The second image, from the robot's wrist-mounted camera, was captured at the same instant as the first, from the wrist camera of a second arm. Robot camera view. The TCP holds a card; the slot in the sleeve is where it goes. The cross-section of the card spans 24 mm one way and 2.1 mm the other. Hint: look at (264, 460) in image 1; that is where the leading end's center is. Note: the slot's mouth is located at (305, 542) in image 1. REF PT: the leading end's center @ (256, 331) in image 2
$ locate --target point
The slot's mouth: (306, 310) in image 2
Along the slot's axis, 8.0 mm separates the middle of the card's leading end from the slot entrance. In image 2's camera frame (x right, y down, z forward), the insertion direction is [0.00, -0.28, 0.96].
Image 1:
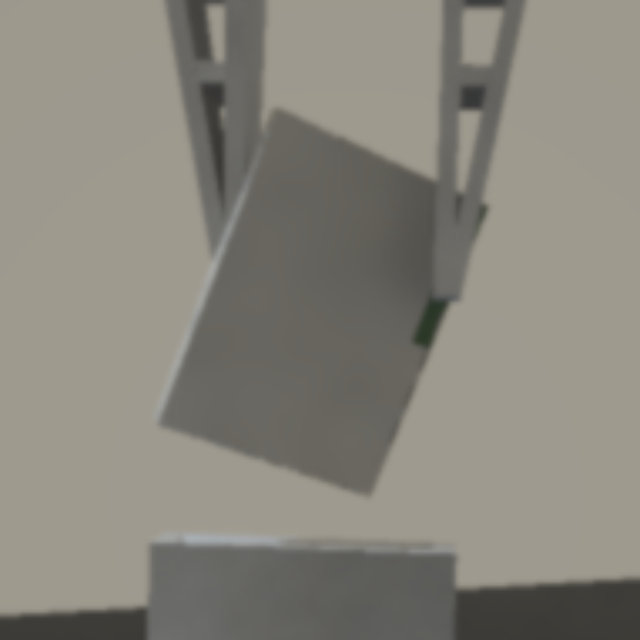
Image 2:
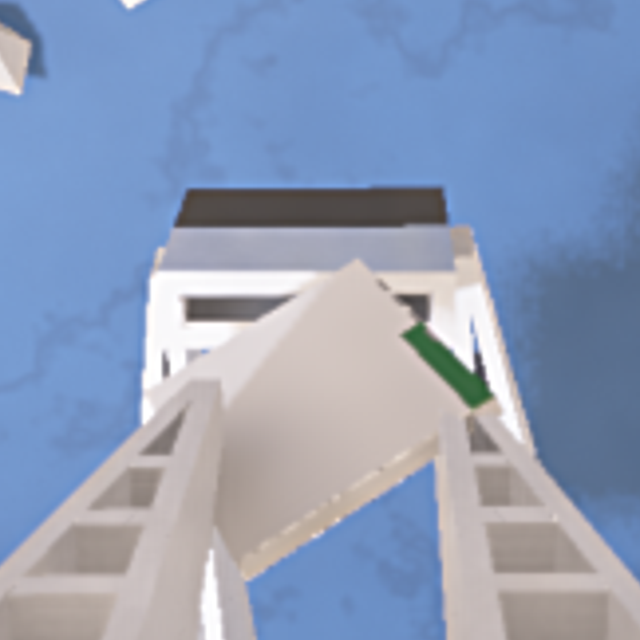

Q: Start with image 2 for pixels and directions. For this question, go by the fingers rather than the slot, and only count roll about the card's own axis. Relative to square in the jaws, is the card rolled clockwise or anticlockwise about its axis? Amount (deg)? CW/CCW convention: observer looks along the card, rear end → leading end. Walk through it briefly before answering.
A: Across its leading end, its midline runs from (148, 398) to (362, 266)
Square in the fingers, that would run from (132, 350) to (374, 313)
So it's rolled about 26° anticlockwise
Final answer: anticlockwise, 26 degrees
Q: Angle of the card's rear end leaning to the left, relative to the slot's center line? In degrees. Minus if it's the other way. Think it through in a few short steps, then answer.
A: Leading end at (256, 331)
30 mm back along its center line: (364, 475)
If it were straight, that would be at (229, 484)
The difference has a component of 132.7 px to the right
At about 12.82 px/mm, that's 132.7 / 12.82 = 10.4 mm
Its rear end leans asin(10.4 / 30) = 20° that way, so its leading end points to the left
Final answer: -20
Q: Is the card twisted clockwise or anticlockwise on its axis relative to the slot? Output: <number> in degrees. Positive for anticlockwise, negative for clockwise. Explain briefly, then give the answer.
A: Across its leading end, its midline runs from (148, 398) to (362, 266)
Matched to the slot, that would run from (132, 350) to (374, 314)
So it's rolled about 26° anticlockwise
Final answer: 26
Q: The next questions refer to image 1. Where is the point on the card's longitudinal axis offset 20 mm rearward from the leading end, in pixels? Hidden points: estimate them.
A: (338, 273)
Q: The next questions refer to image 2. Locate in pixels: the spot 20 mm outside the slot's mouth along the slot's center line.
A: (298, 396)
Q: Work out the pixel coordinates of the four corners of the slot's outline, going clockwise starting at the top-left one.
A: (183, 297), (429, 296), (429, 323), (184, 324)
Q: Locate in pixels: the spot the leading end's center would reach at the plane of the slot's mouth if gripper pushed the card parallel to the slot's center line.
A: (262, 300)
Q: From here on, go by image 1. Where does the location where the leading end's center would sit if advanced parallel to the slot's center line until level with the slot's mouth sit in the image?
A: (262, 539)
